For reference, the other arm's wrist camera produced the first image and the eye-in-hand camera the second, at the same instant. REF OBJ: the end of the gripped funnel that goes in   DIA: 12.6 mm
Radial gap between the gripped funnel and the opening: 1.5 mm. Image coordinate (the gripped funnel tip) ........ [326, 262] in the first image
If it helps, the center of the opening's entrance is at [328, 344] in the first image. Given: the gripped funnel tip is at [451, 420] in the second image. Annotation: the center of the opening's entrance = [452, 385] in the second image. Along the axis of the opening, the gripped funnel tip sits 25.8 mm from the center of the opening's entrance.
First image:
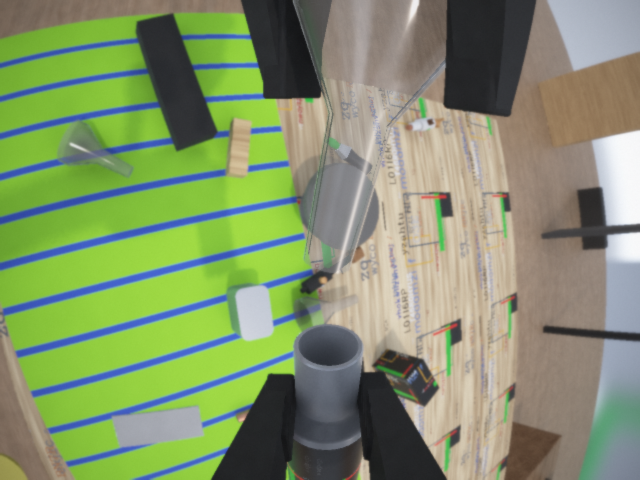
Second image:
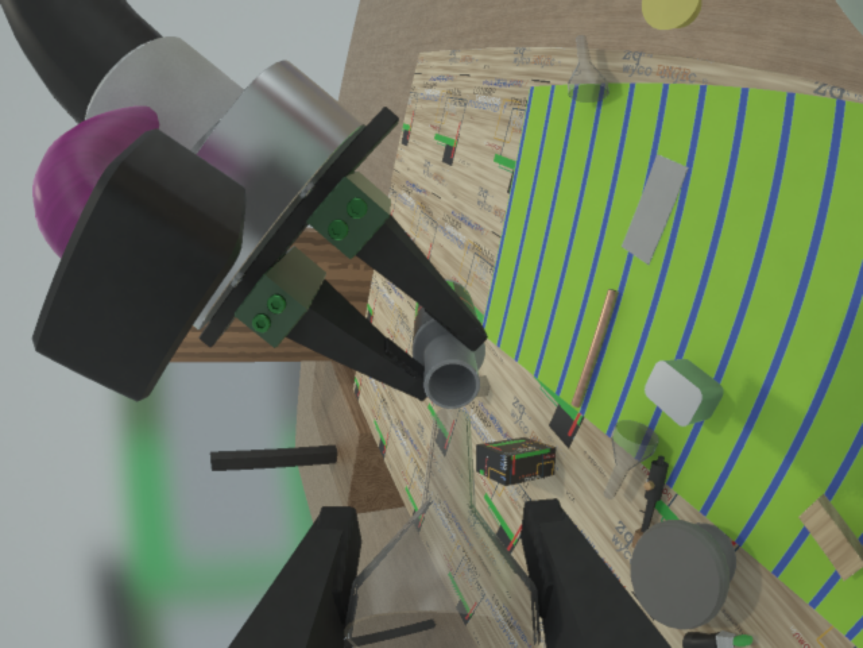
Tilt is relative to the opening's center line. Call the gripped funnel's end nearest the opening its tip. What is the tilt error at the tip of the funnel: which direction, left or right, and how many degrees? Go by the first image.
Left, 11°

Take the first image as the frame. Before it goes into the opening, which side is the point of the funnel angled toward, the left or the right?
It's angled toward the left.

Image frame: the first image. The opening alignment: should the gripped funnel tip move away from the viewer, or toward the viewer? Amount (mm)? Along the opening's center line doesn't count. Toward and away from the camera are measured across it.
3 mm away

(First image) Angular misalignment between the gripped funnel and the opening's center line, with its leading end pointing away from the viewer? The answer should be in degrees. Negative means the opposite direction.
-6

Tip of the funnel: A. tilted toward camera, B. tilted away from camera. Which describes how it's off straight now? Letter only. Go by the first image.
A
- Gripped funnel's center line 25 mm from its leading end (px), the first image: [354, 145]
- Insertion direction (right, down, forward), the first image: [-0.01, 0.91, 0.41]
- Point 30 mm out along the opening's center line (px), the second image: [457, 437]
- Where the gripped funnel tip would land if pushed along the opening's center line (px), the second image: [448, 377]
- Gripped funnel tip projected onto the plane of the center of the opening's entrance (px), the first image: [324, 352]
